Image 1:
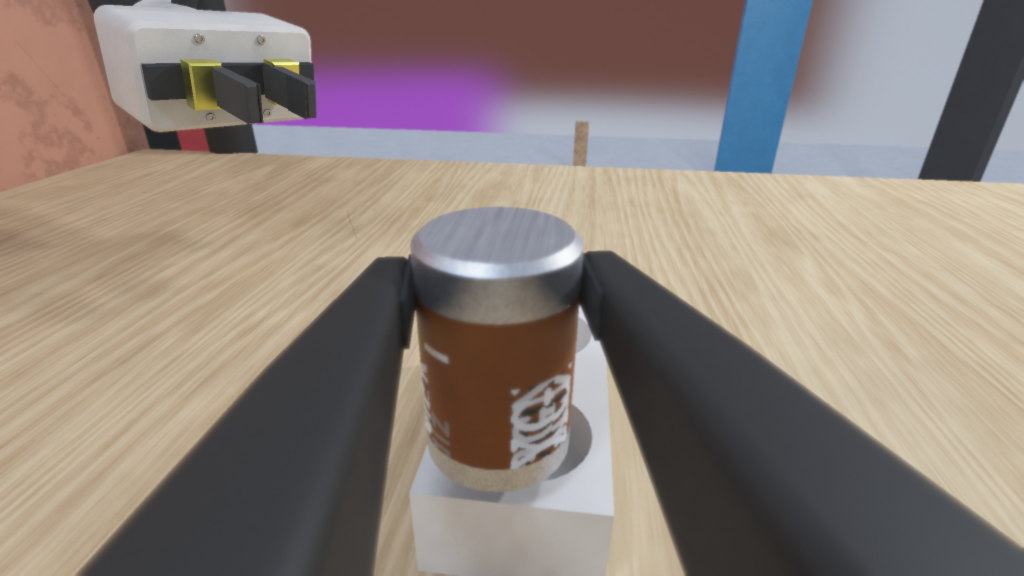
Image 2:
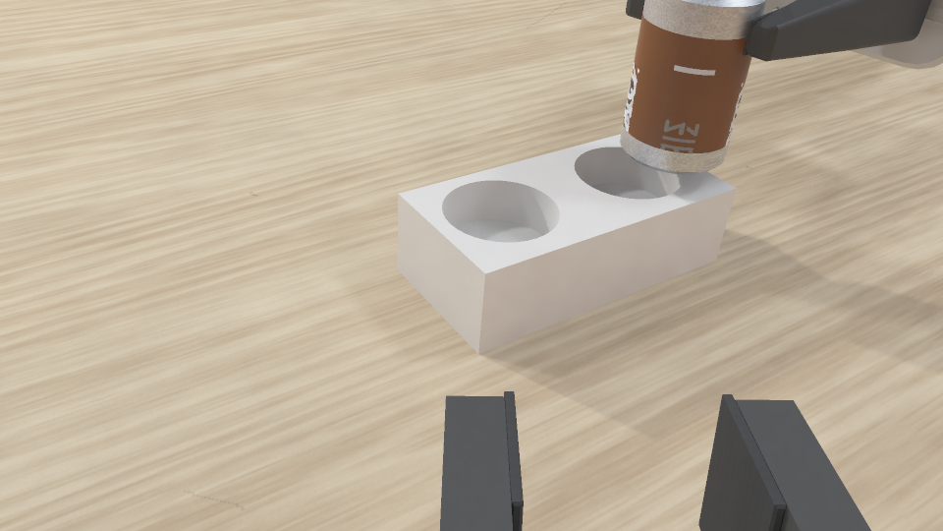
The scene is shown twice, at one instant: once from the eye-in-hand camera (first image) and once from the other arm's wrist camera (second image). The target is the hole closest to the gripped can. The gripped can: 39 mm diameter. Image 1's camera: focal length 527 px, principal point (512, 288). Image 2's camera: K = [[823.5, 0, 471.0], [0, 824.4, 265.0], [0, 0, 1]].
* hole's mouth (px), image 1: (526, 431)
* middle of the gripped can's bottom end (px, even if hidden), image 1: (498, 441)
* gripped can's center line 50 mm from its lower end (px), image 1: (497, 281)
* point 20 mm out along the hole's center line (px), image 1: (527, 378)
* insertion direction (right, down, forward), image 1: [-0.01, 0.89, 0.46]
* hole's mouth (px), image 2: (628, 171)
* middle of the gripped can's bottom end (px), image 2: (671, 151)
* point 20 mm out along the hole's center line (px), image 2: (637, 123)
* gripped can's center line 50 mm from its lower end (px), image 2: (700, 19)
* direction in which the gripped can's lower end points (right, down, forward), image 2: [-0.06, 0.82, 0.58]
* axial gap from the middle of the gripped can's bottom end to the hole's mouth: 8.2 mm
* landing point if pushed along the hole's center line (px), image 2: (666, 170)
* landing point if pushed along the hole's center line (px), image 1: (498, 462)

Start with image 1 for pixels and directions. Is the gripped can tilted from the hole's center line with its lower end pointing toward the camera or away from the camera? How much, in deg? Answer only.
0°

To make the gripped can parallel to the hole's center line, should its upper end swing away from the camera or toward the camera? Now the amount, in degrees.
0°

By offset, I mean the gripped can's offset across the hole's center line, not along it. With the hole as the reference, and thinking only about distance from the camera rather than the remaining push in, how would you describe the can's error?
Closer to the camera than the target

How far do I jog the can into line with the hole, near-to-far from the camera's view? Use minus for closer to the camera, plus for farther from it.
+13.1 mm

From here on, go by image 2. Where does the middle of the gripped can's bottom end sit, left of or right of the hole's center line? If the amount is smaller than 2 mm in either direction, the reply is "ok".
right

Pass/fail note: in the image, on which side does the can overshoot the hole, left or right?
Right
